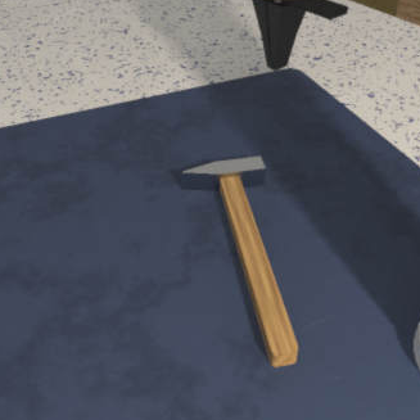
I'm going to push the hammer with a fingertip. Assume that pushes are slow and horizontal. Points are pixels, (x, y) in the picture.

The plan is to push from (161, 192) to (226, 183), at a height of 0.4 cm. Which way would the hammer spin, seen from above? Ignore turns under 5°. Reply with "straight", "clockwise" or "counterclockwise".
clockwise
